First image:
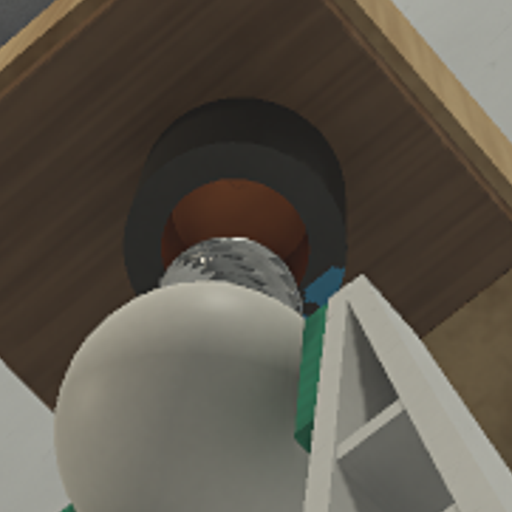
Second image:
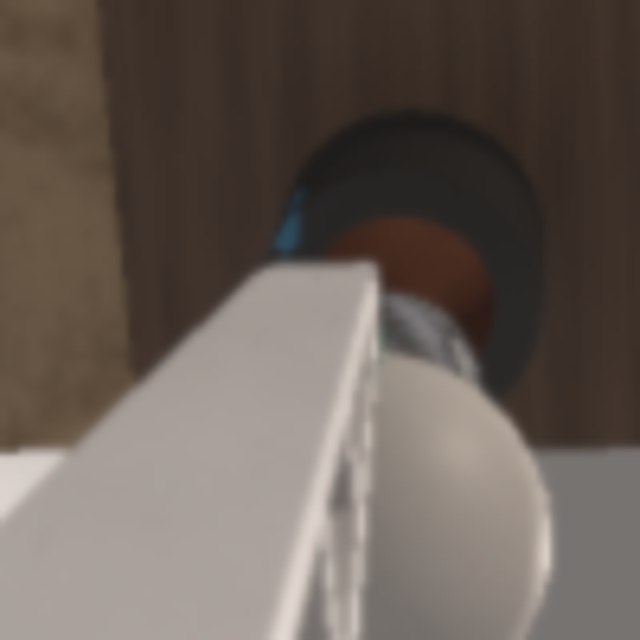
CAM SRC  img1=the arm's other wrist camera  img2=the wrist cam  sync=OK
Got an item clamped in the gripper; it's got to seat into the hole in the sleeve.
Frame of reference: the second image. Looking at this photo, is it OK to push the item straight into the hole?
Yes. It's lined up and straight, so push it straight in.
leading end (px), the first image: (229,302)
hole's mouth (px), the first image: (235,249)
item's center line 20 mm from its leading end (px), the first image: (210,401)
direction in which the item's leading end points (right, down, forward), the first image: [0.00, -0.33, 0.94]
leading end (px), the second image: (386,374)
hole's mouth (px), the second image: (400,306)
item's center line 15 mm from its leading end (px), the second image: (372,466)
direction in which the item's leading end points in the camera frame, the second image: [0.00, -0.33, 0.94]
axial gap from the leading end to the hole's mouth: 12.6 mm
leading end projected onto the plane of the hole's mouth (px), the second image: (398,306)
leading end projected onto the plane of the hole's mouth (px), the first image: (236,251)
